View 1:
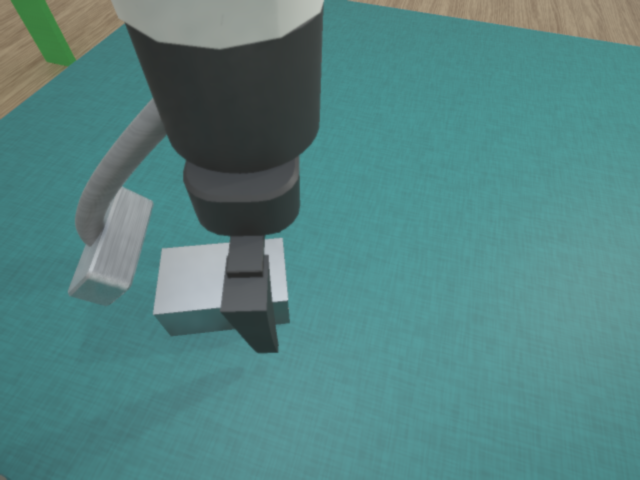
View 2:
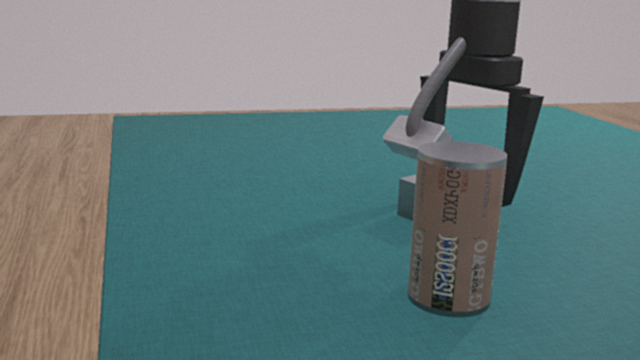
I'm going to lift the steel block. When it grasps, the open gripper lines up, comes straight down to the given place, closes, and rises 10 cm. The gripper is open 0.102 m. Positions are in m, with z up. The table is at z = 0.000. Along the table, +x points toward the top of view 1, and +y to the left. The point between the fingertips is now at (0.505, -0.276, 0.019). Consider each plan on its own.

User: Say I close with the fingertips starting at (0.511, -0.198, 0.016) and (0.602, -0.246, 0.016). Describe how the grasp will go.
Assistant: A finger hits the steel block on the way in.

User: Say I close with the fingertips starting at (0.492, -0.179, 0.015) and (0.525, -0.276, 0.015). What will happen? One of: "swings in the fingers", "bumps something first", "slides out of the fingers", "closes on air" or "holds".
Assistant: bumps something first

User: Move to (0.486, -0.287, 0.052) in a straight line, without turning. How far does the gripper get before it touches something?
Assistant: All the way

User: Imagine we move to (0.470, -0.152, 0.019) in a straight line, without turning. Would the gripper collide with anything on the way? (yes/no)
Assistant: no

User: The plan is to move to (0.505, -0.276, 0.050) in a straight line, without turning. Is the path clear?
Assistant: Yes.
